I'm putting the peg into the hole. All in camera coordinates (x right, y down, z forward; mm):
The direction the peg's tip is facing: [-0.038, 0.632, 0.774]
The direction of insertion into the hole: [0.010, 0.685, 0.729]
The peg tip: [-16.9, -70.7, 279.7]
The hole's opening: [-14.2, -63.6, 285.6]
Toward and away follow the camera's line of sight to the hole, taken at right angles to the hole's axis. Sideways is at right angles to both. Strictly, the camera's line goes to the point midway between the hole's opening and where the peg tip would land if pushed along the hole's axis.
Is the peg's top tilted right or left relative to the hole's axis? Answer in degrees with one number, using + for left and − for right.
-2
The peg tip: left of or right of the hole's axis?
Left
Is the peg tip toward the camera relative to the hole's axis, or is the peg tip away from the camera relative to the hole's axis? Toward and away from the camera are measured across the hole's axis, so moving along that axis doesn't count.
Away
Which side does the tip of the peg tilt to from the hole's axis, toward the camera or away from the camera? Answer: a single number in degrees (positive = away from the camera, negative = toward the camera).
4
